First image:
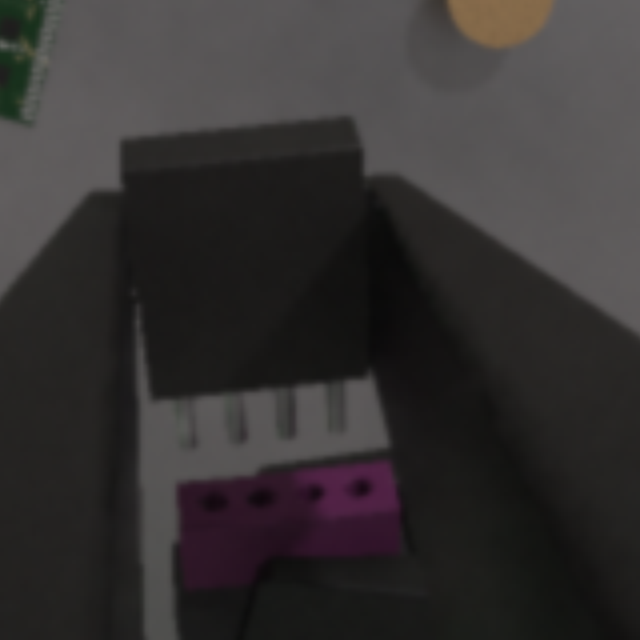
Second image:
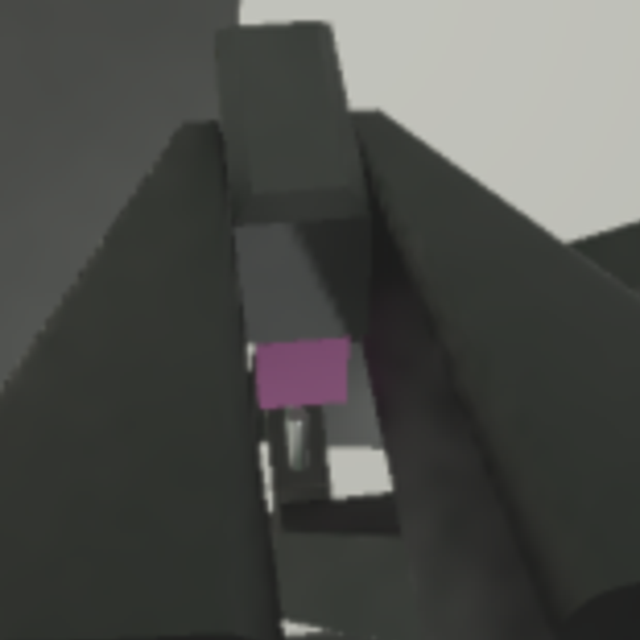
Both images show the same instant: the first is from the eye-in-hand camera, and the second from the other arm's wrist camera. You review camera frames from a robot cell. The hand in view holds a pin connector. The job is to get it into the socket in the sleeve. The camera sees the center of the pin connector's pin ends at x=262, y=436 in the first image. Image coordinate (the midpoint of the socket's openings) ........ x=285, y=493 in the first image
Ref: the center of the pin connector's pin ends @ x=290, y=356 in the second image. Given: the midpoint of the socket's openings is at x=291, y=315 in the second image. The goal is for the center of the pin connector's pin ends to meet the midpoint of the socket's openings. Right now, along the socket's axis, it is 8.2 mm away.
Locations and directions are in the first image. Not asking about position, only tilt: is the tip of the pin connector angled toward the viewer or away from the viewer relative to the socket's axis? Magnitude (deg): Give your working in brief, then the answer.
If it were straight, the pin connector would be seen about 51° from end-on
It's seen about 49° from end-on
Its back end leans 51 - 49 = 2° toward the viewer, so its tip points away from the viewer
=> away, 2°
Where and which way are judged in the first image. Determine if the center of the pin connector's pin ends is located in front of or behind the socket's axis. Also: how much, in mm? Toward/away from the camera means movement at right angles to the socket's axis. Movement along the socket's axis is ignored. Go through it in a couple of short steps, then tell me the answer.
The first image: tip at x=262, y=436, socket at x=285, y=493
The second image: tip at x=290, y=356, socket at x=291, y=315
Let g be the gap along the axis, d the offset away from the first image's camera, and s the offset to the right in the first image
s ≈ -2.0 mm
In the first image it looks 6.1 mm out along the axis: 0.74 g + 0.67 d + 0.01 s = 6.1
In the second image it looks -0.2 mm across the axis (right is positive): -0.99 d + 0.11 s = -0.2
Solving: g = 8.3 mm, d = 0.0 mm
=> 0.0 mm
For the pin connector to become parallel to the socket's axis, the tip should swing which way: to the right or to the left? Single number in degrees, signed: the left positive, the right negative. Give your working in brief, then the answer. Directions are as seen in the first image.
Tip at x=262, y=436
30 mm back along its center line: x=242, y=183
If it were straight, that would be at x=241, y=179
The difference has a component of 0.2 px to the right
At about 11.08 px/mm, that's 0.2 / 11.08 = 0.0 mm
Its back end leans asin(0.0 / 30) = 0° that way
=> 0
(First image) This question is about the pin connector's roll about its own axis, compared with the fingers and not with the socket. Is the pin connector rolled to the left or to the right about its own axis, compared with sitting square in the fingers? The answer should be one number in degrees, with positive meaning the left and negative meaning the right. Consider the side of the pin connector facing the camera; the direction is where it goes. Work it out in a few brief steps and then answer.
Across its tip, its midline runs from x=179, y=444 to x=345, y=427
Square in the fingers, that would run from x=179, y=444 to x=345, y=427
So it's rolled about 0°
=> 0
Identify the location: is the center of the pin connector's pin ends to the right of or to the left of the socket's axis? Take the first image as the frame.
left
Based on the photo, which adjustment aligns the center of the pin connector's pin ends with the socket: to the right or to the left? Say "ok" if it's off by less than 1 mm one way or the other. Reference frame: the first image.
right
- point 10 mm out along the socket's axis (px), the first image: x=280, y=421
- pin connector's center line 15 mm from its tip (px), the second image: x=295, y=445
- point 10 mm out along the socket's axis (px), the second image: x=292, y=382
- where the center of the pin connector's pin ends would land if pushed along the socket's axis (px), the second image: x=289, y=301
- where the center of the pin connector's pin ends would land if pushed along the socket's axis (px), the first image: x=267, y=495
